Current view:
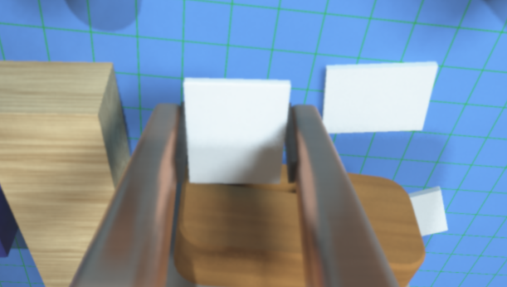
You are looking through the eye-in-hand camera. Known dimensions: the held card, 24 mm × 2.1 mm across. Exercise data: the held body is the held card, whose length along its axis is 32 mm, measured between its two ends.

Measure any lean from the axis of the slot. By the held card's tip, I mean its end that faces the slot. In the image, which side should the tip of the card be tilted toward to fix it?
Left
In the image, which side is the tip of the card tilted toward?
Right
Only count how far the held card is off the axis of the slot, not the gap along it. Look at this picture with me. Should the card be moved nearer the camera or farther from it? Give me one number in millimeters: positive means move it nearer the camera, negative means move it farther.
-4.9 mm
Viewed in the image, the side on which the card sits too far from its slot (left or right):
Left
